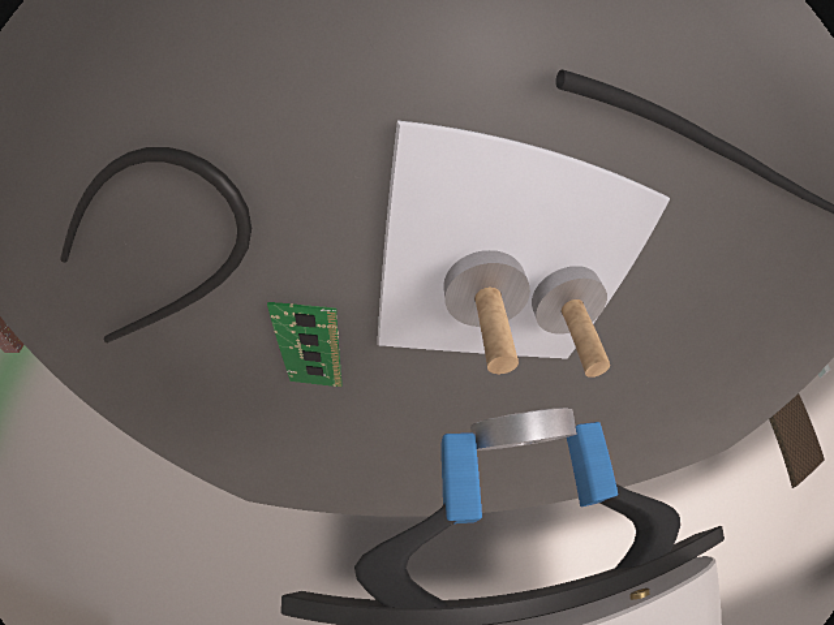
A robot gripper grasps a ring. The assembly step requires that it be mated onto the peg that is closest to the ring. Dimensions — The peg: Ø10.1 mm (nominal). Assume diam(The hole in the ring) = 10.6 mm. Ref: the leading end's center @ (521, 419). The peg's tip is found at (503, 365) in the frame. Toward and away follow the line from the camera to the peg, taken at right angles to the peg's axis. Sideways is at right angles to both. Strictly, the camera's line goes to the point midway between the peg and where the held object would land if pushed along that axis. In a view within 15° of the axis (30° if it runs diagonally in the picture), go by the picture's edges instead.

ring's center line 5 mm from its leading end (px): (523, 434)
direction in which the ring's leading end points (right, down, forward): [-0.05, -0.90, 0.43]
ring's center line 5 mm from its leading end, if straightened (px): (524, 433)
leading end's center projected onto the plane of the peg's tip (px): (513, 379)
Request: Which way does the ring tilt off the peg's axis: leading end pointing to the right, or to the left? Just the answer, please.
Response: right
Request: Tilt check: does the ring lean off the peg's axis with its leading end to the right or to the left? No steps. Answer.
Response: right
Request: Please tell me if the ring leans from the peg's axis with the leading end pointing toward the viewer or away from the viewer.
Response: toward
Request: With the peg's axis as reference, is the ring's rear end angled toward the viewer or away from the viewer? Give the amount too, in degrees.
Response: away, 17 degrees
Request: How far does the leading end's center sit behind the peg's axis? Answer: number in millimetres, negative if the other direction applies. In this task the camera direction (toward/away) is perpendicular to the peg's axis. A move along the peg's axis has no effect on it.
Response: 10.4
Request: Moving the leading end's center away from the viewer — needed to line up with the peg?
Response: no
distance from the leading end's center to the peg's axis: 10.7 mm
